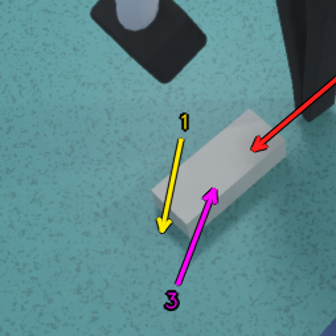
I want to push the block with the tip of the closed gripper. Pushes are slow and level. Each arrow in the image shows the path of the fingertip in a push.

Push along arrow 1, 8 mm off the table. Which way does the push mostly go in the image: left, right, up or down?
down

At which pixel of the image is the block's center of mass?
(220, 172)

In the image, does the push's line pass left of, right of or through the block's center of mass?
Left of it

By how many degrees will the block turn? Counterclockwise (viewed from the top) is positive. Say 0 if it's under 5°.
25
